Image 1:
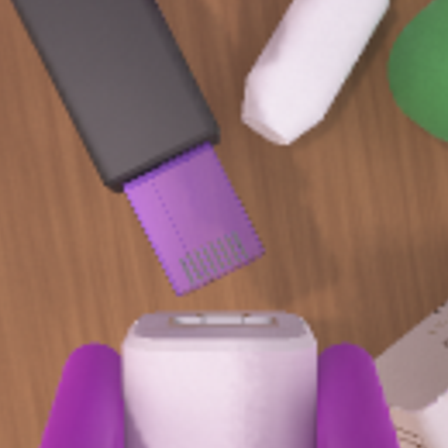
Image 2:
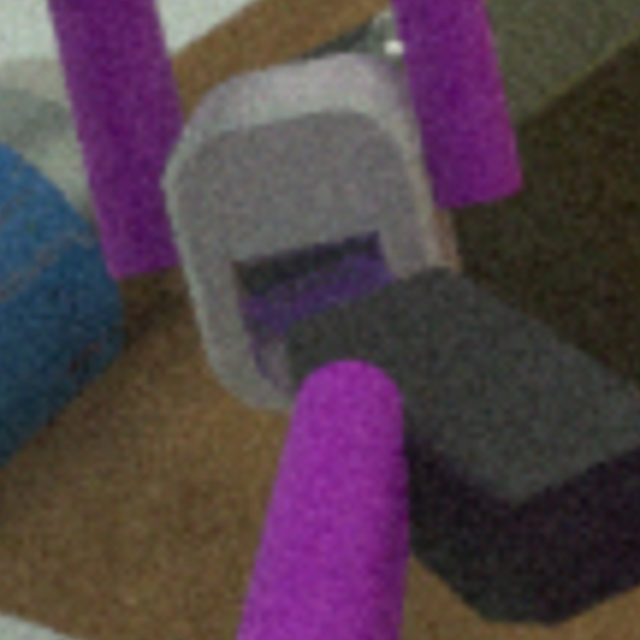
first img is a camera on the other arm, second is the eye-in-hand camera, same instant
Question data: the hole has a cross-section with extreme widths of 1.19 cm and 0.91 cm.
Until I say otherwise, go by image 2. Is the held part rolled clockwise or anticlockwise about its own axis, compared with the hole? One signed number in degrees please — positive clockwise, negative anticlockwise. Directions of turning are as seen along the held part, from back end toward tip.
0
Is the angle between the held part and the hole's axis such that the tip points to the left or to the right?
Left
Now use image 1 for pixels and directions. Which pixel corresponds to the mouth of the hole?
(222, 321)
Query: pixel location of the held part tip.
(222, 275)
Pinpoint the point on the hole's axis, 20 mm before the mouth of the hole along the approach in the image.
(222, 155)
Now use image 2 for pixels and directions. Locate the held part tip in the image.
(308, 311)
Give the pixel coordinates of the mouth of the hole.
(314, 291)
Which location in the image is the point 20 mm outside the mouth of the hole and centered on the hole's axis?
(293, 372)
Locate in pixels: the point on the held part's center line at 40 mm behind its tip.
(532, 482)
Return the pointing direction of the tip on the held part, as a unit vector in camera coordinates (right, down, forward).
[-0.48, -0.26, 0.84]
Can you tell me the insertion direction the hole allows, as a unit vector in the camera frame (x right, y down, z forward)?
[-0.02, -0.29, 0.96]
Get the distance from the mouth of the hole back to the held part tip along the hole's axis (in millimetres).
5.6 mm
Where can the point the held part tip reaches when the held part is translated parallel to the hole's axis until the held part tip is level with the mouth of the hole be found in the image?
(313, 289)
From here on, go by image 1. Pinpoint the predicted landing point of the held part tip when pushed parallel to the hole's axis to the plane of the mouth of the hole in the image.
(222, 321)
